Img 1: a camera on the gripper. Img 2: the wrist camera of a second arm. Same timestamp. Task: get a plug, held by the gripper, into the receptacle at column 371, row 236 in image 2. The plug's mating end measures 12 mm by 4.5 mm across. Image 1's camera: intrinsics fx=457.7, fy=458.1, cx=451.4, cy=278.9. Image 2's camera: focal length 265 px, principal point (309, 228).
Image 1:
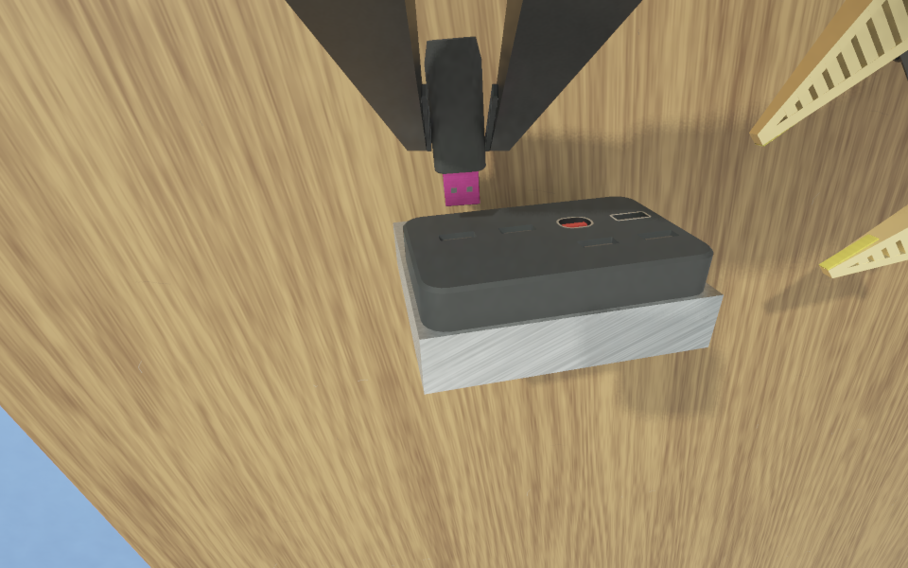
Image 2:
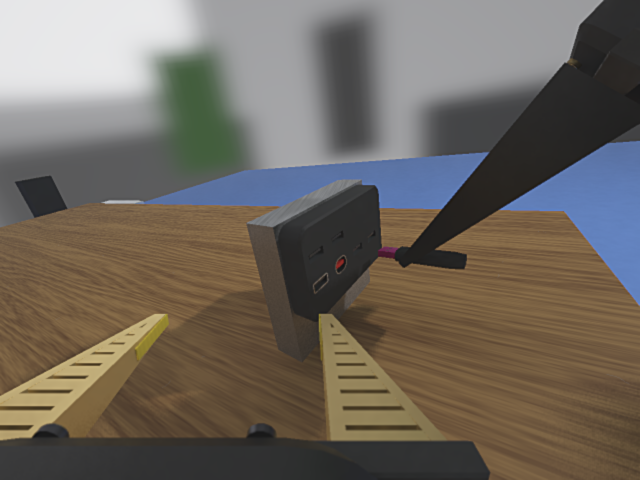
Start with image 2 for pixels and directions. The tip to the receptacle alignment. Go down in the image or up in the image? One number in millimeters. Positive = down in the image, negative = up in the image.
-9.5
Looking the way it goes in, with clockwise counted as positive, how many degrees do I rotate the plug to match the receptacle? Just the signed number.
-11
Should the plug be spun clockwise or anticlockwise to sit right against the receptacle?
anticlockwise
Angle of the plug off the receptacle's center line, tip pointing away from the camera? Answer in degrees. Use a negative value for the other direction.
-2
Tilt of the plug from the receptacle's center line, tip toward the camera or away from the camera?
Toward
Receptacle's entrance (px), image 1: (457, 235)
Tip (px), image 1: (462, 203)
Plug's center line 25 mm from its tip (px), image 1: (457, 129)
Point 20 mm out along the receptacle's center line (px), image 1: (455, 178)
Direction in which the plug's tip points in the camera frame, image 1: [0.08, 0.85, 0.51]
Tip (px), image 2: (381, 251)
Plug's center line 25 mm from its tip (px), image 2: (418, 255)
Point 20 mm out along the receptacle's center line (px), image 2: (399, 240)
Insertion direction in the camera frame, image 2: [-0.79, -0.11, 0.61]
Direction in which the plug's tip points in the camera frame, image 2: [-0.81, -0.07, 0.58]
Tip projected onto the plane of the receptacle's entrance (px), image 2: (370, 249)
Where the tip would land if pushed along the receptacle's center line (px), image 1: (463, 225)
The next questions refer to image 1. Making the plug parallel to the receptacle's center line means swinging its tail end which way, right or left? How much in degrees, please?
2° right
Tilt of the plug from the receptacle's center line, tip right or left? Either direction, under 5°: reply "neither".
neither
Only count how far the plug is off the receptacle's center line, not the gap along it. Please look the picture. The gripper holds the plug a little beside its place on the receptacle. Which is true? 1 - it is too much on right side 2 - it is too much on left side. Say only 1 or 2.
1
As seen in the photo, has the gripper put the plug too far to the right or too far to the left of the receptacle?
It has put it too far to the right.
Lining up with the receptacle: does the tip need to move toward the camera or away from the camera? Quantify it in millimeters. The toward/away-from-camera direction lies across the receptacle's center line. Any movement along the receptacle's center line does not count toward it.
9.3 mm toward
